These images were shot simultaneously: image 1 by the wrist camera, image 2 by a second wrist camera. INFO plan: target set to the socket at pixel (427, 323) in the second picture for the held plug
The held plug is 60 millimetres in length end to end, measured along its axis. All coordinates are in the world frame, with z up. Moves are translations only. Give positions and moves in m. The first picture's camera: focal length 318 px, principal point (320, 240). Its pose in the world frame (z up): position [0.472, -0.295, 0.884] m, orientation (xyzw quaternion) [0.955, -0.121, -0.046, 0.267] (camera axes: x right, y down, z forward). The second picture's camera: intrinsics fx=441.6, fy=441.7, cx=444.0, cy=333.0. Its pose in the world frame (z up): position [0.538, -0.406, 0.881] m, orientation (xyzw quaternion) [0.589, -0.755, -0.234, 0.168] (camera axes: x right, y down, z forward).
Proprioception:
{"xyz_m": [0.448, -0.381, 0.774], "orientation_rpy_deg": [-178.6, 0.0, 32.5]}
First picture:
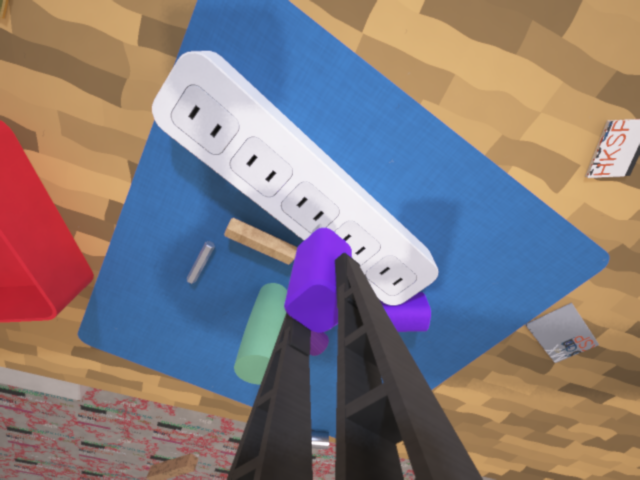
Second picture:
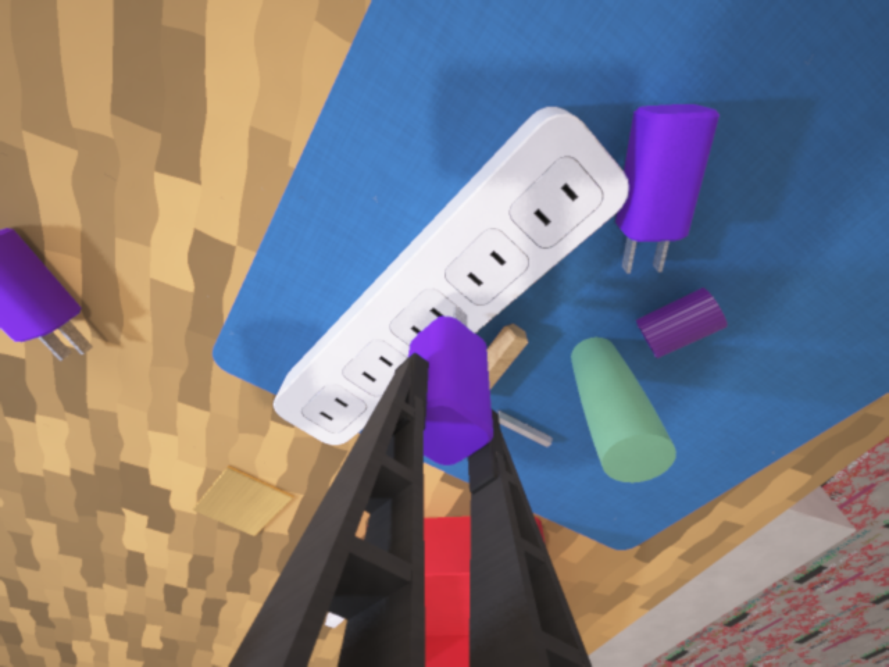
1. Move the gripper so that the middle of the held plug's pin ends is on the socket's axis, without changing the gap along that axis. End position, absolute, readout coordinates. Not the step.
[0.442, -0.370, 0.774]
